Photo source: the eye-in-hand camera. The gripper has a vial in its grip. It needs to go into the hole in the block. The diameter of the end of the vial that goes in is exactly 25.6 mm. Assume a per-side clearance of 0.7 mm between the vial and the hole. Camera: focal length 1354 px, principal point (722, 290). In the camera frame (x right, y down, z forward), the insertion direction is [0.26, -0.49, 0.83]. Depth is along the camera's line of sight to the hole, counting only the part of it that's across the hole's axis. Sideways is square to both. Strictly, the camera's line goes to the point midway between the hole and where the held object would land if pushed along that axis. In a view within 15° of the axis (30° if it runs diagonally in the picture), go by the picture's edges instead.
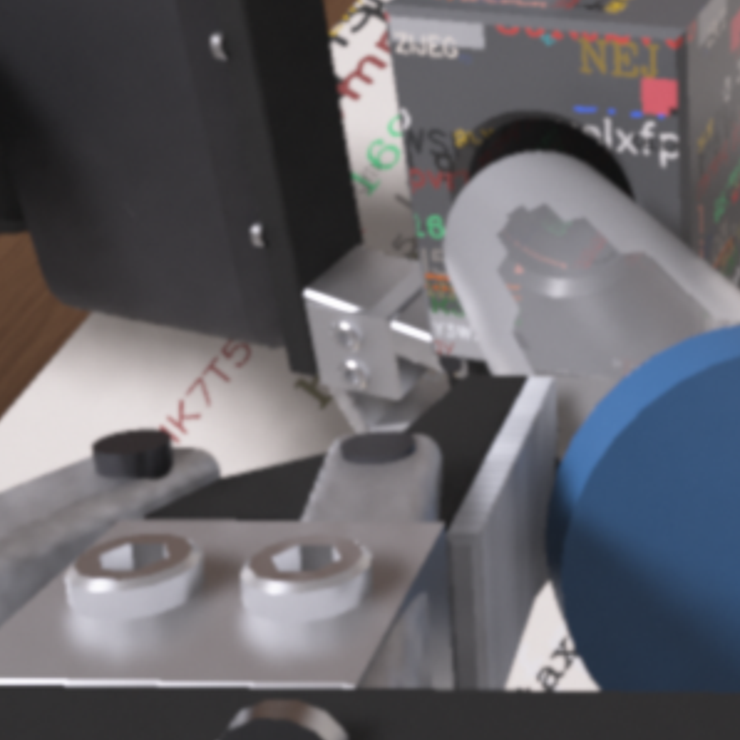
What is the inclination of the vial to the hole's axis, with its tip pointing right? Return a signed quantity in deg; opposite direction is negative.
-15

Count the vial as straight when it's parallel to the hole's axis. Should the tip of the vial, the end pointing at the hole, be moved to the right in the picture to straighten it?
Yes

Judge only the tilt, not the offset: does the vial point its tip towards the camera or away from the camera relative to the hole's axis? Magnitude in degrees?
Away, 32°

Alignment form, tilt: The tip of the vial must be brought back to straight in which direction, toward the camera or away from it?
The tip must be brought back 32° toward the camera.

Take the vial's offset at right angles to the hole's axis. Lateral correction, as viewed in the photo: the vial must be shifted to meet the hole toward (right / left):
Left

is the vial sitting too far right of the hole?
yes

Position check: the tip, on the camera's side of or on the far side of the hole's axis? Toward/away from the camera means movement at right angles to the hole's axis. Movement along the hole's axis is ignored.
Camera's side

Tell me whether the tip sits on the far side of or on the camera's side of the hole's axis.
Camera's side

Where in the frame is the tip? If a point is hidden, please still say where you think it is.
(537, 243)

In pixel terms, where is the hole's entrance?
(546, 206)

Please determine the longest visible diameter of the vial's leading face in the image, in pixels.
168 px

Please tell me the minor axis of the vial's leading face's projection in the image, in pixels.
160 px

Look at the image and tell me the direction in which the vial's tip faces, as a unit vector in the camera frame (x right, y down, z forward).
[-0.30, -0.25, 0.92]

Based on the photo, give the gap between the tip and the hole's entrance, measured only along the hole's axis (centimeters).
1.50 cm

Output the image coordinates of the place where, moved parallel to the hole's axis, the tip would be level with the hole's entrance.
(575, 195)
